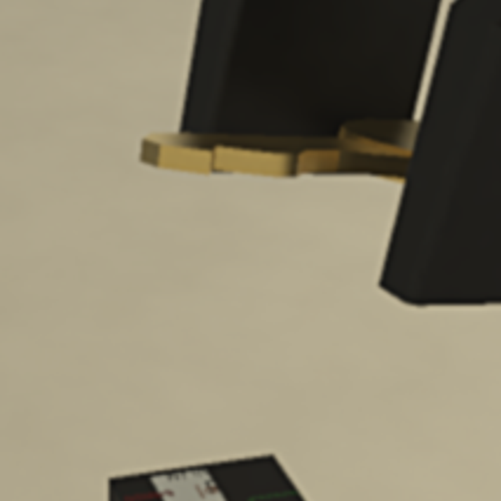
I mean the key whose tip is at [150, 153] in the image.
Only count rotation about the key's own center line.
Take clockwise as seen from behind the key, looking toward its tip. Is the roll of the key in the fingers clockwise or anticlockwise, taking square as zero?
Clockwise
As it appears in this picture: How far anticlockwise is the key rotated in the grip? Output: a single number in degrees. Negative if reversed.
9
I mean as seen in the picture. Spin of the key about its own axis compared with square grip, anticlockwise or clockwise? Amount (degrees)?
Anticlockwise, 9 degrees
